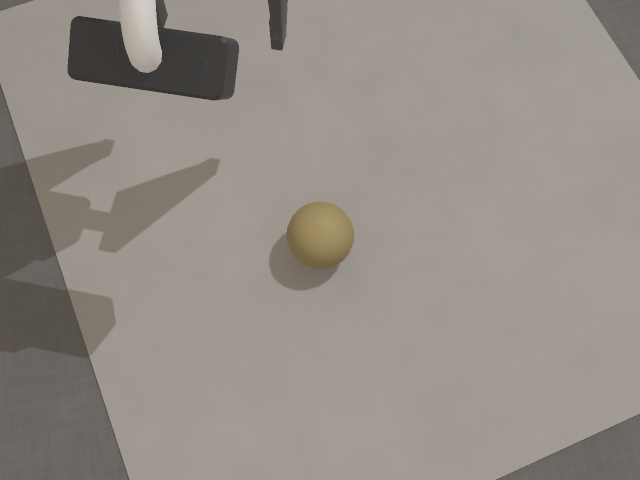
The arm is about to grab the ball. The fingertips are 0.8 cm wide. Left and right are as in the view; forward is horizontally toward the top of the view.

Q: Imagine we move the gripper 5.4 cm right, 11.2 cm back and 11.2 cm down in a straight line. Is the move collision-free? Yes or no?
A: No
